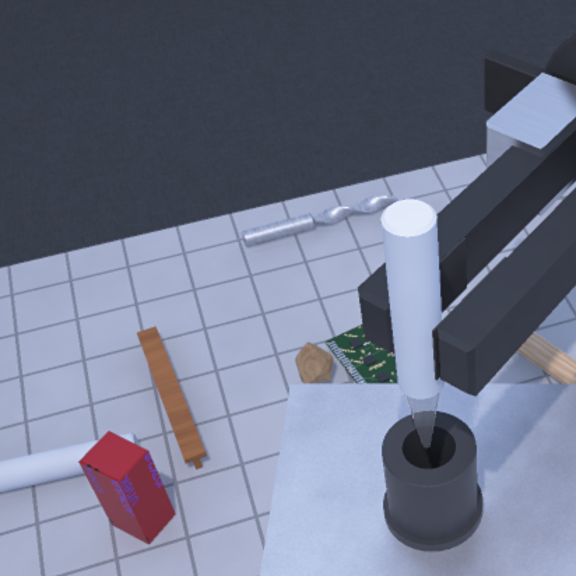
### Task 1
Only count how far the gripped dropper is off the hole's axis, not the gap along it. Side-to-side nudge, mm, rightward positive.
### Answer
0.8 mm

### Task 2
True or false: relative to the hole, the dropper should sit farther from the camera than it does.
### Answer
True
